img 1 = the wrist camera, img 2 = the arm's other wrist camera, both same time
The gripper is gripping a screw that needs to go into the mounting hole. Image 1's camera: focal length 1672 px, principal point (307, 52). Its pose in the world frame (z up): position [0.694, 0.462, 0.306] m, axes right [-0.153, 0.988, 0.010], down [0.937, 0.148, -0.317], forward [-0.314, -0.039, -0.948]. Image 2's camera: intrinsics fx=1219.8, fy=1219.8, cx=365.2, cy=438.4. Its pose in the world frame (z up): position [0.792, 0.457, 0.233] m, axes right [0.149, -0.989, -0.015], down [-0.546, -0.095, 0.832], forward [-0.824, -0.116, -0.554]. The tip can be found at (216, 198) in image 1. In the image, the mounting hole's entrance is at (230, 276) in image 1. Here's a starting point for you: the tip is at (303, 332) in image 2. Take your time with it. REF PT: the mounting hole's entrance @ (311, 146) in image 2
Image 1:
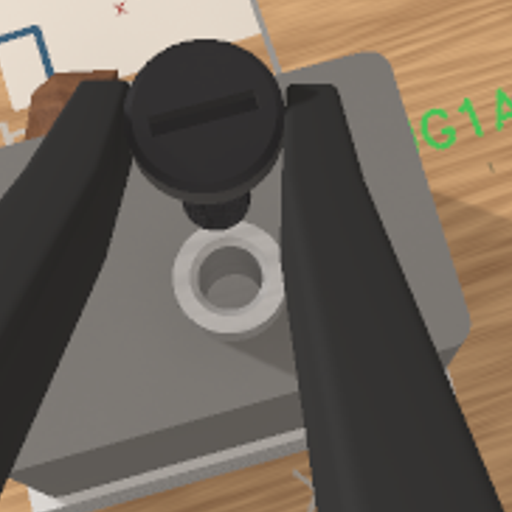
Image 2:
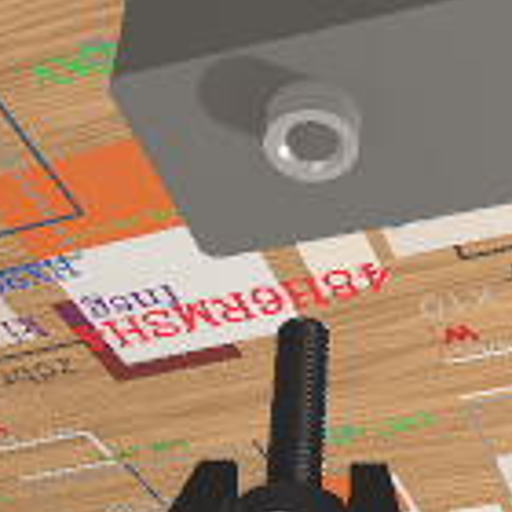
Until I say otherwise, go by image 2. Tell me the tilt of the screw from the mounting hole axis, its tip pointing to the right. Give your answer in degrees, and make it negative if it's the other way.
0.5
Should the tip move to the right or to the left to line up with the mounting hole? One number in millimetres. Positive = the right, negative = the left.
0
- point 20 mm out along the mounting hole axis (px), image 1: (224, 245)
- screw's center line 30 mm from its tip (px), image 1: (206, 129)
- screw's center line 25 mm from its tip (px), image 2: (294, 476)
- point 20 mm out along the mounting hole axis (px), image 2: (306, 237)
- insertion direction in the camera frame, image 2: [0.02, -0.83, 0.55]
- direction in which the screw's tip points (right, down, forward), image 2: [0.02, -0.83, 0.56]
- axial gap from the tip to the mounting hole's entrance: 37 mm
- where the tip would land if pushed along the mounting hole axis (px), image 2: (313, 155)
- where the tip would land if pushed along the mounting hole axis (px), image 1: (228, 262)
